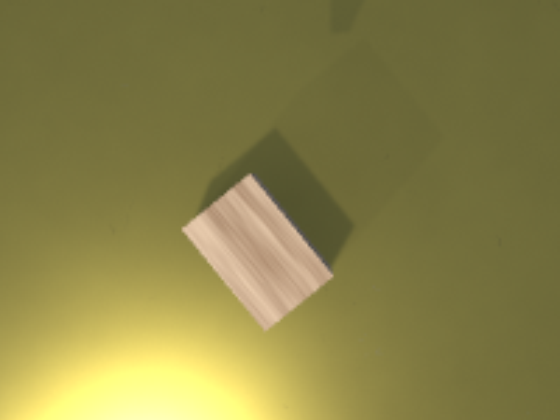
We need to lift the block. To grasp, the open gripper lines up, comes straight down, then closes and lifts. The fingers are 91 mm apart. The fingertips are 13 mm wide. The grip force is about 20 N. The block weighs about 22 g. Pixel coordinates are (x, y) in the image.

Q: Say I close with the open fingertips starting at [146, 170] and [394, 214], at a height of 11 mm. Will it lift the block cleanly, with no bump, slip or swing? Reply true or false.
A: false
